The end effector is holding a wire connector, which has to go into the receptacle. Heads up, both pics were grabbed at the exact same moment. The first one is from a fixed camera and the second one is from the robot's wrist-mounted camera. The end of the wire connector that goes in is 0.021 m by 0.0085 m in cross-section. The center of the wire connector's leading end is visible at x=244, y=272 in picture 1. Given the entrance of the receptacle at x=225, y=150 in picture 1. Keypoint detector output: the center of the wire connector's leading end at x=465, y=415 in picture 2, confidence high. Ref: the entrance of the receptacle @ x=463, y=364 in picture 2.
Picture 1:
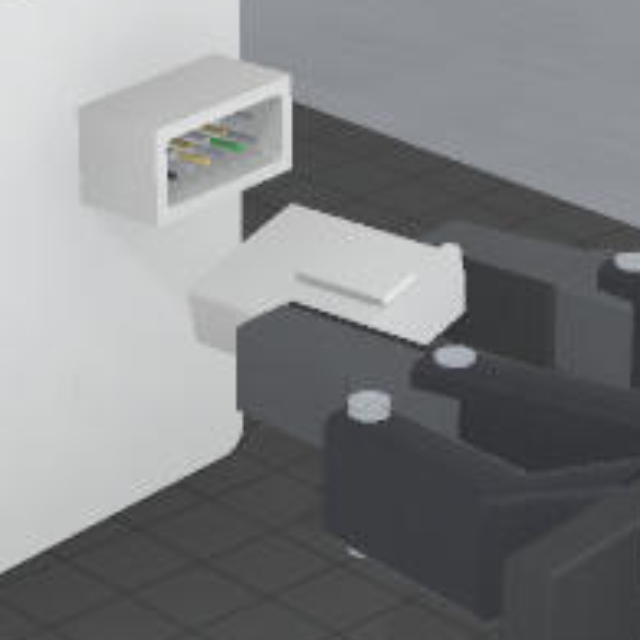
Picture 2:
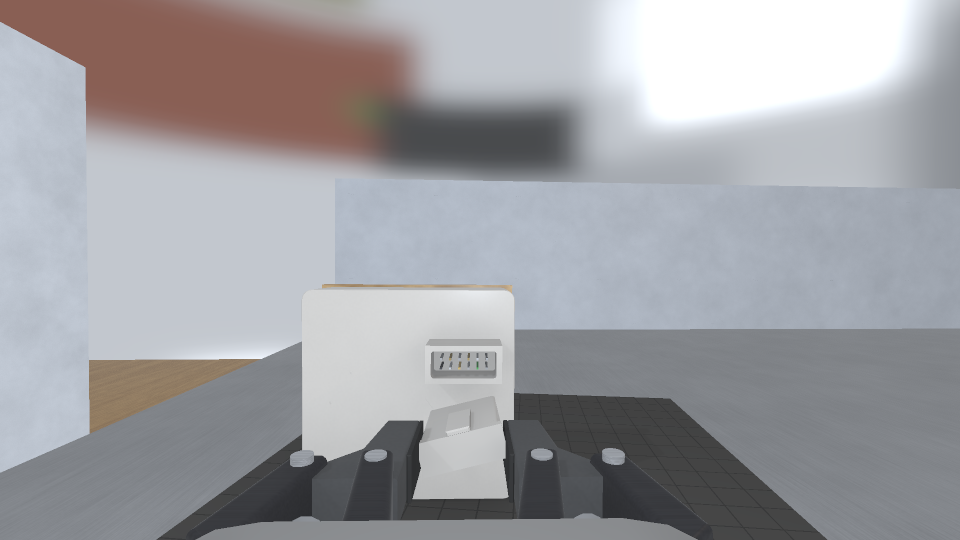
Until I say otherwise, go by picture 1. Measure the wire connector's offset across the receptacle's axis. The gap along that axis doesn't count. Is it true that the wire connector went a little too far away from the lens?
Yes
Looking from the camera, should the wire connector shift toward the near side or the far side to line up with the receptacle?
Near side
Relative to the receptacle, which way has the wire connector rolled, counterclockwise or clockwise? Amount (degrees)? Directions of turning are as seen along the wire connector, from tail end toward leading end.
14° counterclockwise
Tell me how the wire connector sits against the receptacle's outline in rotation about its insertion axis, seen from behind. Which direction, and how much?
Counterclockwise, 14 degrees
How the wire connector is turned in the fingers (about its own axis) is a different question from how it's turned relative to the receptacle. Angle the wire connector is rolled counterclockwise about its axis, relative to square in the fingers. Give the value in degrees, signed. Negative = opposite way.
14
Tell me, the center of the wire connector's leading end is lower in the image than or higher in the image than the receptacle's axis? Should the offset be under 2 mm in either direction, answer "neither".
lower
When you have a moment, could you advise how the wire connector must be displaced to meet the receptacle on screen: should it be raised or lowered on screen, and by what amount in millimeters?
Raised, 13.5 mm
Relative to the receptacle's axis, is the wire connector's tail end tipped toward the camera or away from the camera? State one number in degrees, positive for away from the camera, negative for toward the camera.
0
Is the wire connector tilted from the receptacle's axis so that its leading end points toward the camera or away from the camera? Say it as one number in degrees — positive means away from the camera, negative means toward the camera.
0
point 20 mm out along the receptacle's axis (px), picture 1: x=353, y=189
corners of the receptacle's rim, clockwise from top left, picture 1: x=166, y=141, x=281, y=92, x=281, y=159, x=167, y=209
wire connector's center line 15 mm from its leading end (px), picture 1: x=339, y=303
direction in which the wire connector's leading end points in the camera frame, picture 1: [-0.73, -0.29, 0.62]
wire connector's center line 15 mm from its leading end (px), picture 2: x=463, y=434
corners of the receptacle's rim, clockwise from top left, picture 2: x=430, y=351, x=496, y=351, x=496, y=378, x=430, y=378
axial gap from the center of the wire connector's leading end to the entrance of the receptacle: 2.4 mm
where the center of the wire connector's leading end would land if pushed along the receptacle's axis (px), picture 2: x=465, y=413
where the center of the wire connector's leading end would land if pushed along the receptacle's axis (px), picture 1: x=229, y=267
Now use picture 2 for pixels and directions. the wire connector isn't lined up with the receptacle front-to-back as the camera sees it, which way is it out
back, away from the camera
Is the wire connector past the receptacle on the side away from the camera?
Yes
